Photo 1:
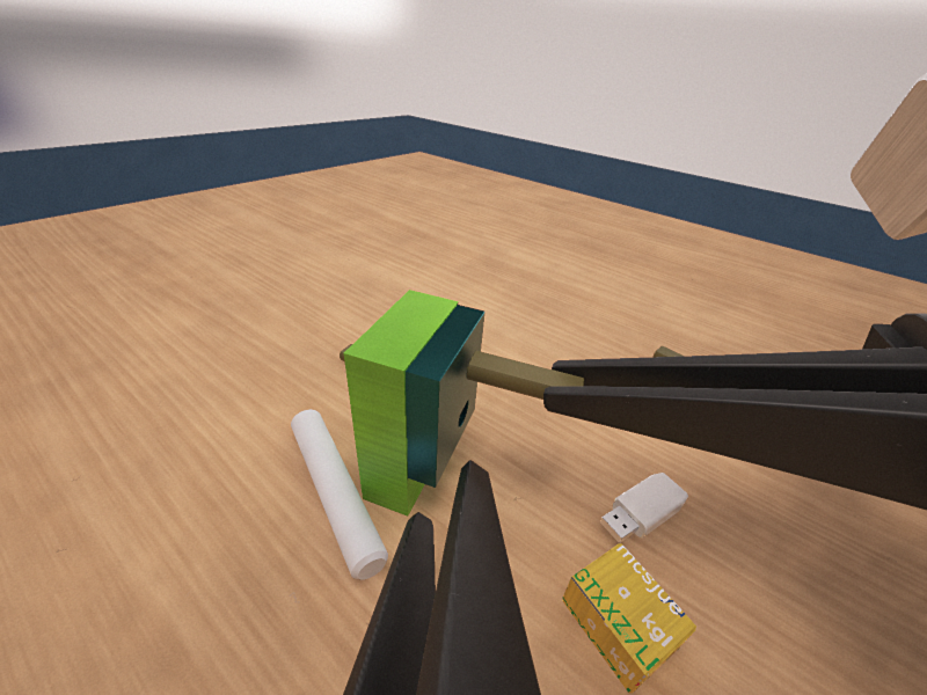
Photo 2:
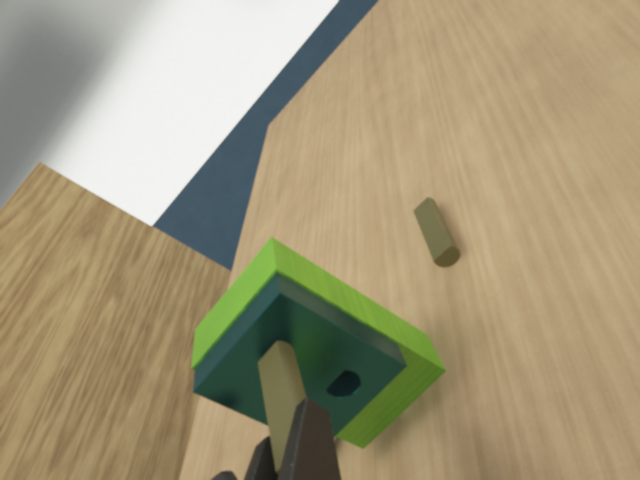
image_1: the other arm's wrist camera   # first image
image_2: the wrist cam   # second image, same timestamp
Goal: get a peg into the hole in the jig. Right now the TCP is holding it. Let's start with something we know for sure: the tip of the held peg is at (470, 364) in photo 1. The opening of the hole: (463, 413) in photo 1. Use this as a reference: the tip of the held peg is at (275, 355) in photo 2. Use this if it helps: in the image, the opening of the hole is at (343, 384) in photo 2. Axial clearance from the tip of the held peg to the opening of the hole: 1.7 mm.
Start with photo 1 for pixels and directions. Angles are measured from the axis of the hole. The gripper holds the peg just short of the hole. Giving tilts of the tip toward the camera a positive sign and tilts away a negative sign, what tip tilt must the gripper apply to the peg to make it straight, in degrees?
-4°

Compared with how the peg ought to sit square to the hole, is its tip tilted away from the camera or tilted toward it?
Toward it

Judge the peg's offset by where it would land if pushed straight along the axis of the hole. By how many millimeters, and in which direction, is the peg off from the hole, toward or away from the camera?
21.5 mm toward the camera

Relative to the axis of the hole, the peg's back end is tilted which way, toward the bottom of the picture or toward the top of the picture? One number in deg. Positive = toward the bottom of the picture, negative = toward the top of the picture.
-1

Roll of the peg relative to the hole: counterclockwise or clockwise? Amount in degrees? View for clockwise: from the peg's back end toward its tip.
2 degrees clockwise

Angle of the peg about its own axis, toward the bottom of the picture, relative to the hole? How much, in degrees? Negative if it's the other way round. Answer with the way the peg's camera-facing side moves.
-2
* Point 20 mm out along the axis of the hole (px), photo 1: (505, 426)
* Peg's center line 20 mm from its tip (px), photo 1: (518, 376)
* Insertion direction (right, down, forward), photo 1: [-0.94, -0.25, 0.23]
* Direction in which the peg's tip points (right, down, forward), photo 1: [-0.96, -0.24, 0.17]
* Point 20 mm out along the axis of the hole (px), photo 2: (354, 427)
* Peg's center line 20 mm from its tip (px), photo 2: (284, 396)
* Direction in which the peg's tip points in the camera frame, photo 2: [-0.21, -0.44, 0.87]
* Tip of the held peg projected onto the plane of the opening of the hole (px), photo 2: (275, 352)
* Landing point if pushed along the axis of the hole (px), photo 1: (467, 363)

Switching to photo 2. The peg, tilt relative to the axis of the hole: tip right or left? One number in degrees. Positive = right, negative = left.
-4

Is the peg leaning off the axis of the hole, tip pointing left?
Yes
